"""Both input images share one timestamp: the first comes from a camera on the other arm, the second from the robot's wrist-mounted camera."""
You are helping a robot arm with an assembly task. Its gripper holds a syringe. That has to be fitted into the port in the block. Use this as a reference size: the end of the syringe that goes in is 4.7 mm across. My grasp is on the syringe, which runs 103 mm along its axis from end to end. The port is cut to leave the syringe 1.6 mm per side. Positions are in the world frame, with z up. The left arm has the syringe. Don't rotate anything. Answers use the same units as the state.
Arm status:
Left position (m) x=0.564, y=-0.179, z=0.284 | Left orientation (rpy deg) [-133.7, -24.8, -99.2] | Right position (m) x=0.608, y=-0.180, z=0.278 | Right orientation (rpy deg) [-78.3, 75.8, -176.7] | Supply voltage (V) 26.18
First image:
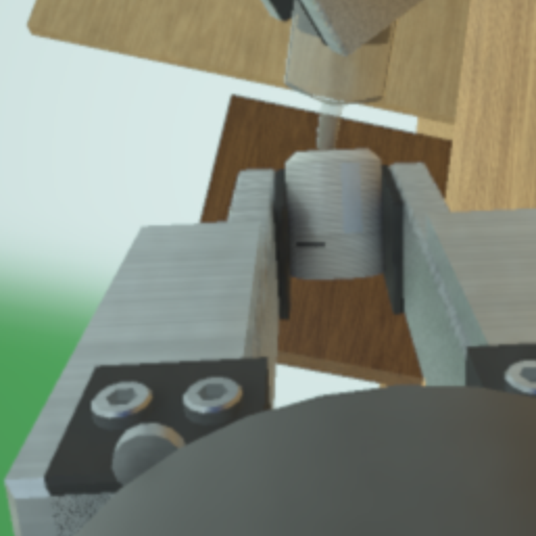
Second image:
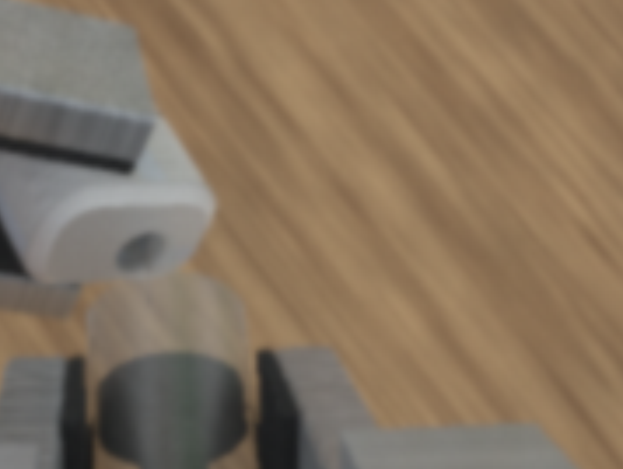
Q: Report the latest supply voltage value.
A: 26.18 V
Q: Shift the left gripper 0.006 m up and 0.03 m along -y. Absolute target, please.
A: x=0.564, y=-0.209, z=0.290
